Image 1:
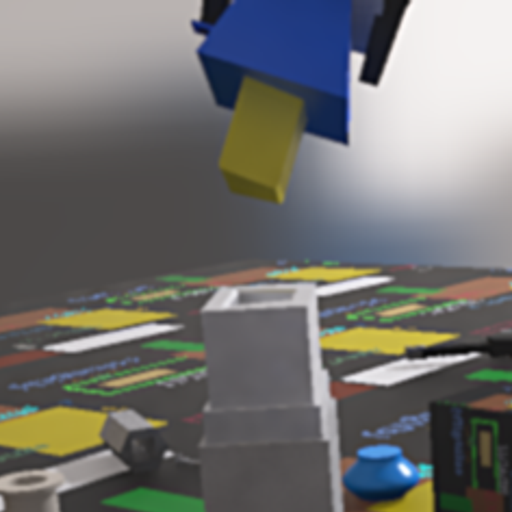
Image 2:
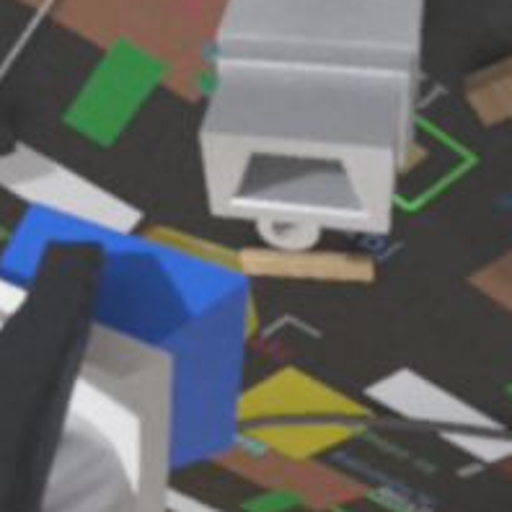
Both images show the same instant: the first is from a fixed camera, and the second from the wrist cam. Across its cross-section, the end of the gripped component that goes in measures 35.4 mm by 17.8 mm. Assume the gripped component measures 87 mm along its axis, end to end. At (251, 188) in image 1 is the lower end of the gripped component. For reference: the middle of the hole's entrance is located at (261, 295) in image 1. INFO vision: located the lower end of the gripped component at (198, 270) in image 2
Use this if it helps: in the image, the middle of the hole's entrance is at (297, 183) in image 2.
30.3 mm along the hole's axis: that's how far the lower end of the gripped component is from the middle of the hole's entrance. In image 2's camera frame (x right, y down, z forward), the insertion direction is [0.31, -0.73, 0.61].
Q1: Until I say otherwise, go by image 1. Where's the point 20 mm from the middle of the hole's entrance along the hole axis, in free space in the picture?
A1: (256, 228)

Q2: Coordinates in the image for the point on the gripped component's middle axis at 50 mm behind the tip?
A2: (298, 31)

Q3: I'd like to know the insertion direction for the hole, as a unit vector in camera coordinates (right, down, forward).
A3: [0.05, 0.95, 0.30]

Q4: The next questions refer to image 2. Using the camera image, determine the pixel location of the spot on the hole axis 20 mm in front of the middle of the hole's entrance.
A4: (283, 241)

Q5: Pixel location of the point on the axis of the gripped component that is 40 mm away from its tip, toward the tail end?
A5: (99, 353)

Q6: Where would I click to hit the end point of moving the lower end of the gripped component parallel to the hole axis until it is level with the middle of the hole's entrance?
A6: (226, 183)

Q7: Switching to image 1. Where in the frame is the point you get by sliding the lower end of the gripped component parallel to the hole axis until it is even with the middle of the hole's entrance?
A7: (259, 287)

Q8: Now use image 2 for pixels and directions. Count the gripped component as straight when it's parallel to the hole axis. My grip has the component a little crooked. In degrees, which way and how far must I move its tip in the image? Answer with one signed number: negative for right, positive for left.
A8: 20°

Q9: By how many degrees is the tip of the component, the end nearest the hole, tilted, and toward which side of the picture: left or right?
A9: 20° to the right

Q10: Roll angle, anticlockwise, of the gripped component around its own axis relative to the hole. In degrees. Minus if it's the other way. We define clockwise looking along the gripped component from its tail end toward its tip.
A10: -1

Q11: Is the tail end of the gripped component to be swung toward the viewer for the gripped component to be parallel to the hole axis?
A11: No

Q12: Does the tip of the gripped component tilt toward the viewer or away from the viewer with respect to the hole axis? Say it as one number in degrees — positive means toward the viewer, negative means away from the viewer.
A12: -16

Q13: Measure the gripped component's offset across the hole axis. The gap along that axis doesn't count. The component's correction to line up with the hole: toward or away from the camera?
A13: Toward

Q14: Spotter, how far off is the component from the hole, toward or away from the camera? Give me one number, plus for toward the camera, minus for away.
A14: -7 mm

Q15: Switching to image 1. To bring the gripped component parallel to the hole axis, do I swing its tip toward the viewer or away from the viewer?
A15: Away

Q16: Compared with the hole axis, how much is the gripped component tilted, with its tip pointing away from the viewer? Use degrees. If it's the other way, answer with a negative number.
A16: -14

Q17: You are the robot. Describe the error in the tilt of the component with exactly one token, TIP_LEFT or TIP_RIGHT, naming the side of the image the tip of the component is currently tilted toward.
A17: TIP_LEFT

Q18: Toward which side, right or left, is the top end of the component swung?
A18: right
